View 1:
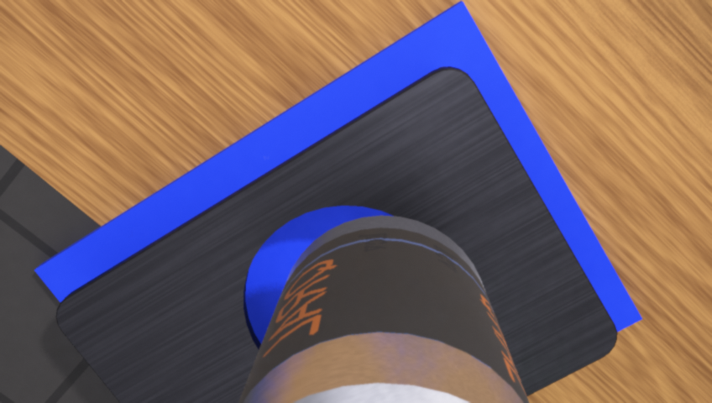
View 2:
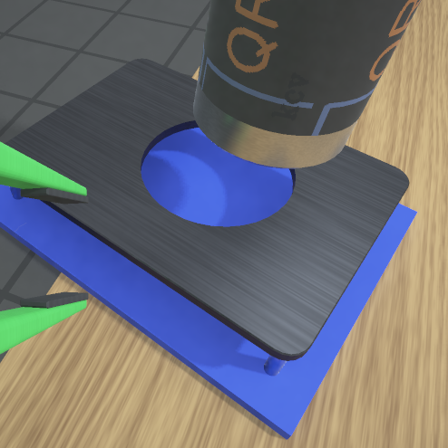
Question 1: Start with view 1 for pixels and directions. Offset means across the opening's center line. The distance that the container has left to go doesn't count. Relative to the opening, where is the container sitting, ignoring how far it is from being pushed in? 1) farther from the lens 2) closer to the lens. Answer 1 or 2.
2
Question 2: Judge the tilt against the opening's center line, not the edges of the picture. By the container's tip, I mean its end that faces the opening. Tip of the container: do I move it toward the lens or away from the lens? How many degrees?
Toward the lens, 5°
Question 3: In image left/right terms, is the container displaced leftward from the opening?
No
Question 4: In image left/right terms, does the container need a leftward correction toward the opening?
Yes
